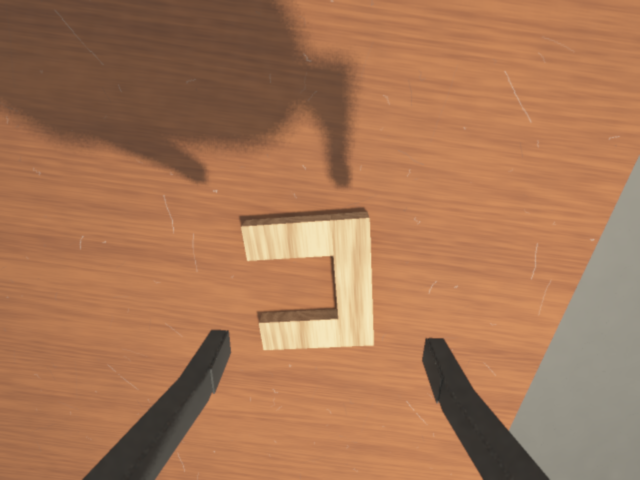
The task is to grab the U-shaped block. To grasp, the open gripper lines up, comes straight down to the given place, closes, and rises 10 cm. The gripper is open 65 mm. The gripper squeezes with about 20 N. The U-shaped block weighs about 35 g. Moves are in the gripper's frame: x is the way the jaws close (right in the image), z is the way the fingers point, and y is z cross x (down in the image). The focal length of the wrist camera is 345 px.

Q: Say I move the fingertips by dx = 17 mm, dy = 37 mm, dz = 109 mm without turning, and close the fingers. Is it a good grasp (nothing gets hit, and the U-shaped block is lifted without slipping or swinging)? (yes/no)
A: yes
